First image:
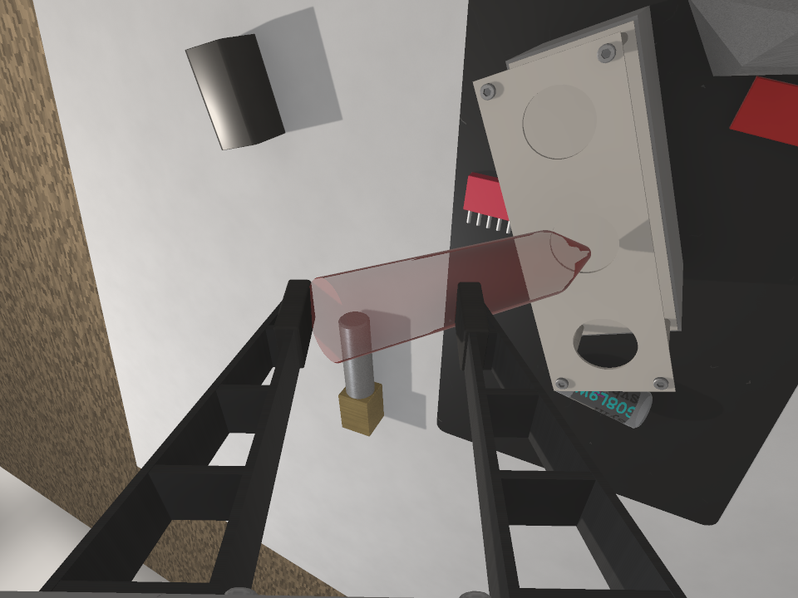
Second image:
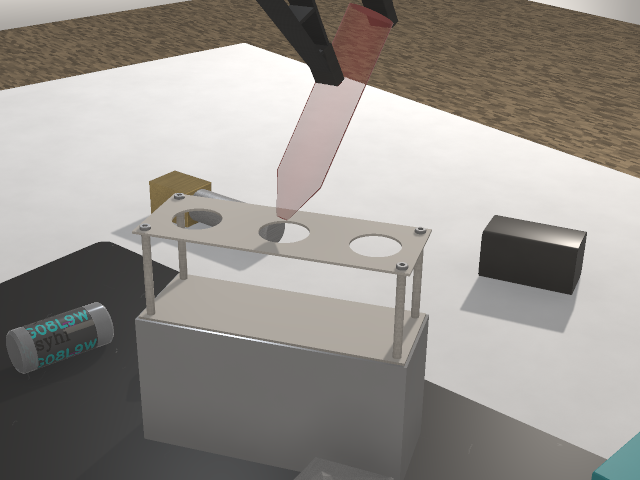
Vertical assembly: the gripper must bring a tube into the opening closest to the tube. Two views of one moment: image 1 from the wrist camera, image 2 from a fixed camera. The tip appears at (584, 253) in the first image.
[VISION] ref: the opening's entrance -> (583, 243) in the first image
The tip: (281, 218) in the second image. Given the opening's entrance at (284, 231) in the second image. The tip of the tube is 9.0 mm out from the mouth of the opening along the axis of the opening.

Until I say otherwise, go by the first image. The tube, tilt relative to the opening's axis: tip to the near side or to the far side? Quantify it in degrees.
Far side, 2°

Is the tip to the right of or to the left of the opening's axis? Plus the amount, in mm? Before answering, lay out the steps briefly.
Tip at (584, 253), opening at (583, 243)
Gap along the axis ≈ 9.0 mm
Pushed straight in, it lands at (587, 244)
Its miss has a component of 4.2 px right
Scale that way ≈ 2.36 px/mm
Offset = 4.2 / 2.36 = 1.8 mm
Final answer: Right, 1.8 mm

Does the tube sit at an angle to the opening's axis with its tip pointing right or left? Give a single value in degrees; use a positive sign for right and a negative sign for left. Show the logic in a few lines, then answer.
Tip at (584, 253)
50 mm back along its center line: (500, 275)
If it were straight, that would be at (562, 311)
The difference has a component of 71.2 px left
At about 2.81 px/mm, that's 71.2 / 2.81 = 25.3 mm
Its rear end leans asin(25.3 / 50) = 30° that way, so its tip points right
Final answer: 30
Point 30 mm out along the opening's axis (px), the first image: (571, 274)
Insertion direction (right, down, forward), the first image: [0.43, -0.49, 0.76]
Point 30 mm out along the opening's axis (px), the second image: (284, 182)
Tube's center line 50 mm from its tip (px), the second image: (317, 135)
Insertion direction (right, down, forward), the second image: [-0.01, 0.90, 0.44]
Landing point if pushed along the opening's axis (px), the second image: (281, 232)

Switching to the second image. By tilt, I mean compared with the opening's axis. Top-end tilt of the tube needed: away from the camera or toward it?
The top end needs tilting 20° toward the camera.

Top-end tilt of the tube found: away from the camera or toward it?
The top end is tilted 20° away from the camera.

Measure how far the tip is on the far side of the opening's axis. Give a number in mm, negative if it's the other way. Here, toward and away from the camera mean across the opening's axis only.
-1.3

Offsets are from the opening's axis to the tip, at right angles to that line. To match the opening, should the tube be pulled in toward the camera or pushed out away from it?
Pushed out
